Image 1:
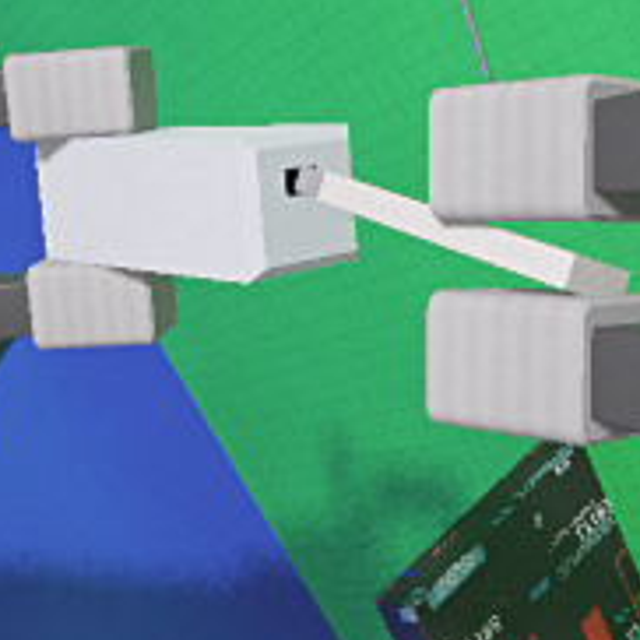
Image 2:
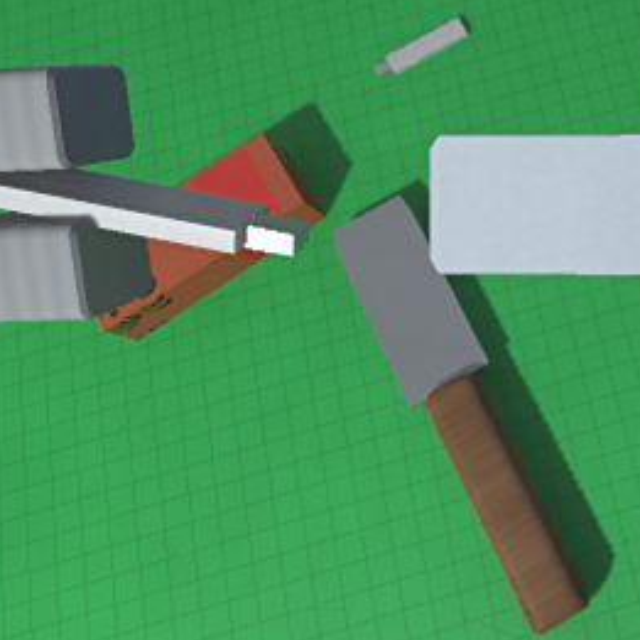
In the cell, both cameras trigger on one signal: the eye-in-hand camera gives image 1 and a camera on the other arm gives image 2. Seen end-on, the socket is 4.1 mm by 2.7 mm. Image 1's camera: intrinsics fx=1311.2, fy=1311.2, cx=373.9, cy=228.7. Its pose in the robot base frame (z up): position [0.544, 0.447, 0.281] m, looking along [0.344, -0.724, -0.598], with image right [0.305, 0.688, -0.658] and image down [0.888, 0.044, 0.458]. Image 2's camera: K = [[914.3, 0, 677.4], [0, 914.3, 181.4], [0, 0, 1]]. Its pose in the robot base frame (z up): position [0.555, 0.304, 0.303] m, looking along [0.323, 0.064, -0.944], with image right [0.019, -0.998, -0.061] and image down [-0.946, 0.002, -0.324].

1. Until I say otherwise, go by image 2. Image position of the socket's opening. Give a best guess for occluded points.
[446, 222]
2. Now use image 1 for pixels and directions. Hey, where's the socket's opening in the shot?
[301, 180]
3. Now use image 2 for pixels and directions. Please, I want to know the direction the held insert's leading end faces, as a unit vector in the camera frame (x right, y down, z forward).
[0.98, 0.19, -0.01]
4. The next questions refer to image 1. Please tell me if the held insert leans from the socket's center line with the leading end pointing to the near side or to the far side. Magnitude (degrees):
1.1 degrees to the far side
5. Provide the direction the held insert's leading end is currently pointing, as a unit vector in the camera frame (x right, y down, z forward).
[-0.65, -0.24, 0.72]
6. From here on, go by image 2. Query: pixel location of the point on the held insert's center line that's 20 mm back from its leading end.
[125, 204]
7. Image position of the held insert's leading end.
[301, 238]
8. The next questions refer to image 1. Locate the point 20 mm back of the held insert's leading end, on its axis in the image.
[458, 232]
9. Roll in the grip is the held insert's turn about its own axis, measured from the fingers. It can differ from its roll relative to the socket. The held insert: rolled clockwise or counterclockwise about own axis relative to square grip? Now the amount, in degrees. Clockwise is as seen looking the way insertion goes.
Unclear from this view: somewhere between 31.0 degrees clockwise and 1.0 degrees clockwise. A closer look or another angle would help.
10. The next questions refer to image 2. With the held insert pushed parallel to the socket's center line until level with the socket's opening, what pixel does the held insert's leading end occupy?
[419, 239]
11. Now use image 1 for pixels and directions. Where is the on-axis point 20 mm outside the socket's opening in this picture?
[434, 185]
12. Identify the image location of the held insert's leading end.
[313, 181]
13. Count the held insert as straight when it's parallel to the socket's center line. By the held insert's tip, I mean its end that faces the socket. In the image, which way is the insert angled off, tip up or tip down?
Tip up
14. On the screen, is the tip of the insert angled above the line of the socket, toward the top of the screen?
Yes
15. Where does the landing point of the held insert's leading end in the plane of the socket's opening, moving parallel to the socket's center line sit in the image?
[229, 179]
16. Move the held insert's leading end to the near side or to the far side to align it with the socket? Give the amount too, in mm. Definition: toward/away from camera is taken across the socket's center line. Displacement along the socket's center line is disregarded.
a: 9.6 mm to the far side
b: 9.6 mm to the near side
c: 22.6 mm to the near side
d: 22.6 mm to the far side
a
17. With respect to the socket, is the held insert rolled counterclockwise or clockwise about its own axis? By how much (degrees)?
Can't tell exactly from this view: probably between 39.0 degrees clockwise and 10.0 degrees clockwise. A closer look or another angle would help.
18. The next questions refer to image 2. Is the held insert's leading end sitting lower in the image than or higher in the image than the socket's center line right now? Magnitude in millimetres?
1.9 mm lower
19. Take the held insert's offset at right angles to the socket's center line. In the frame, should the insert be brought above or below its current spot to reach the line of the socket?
Above
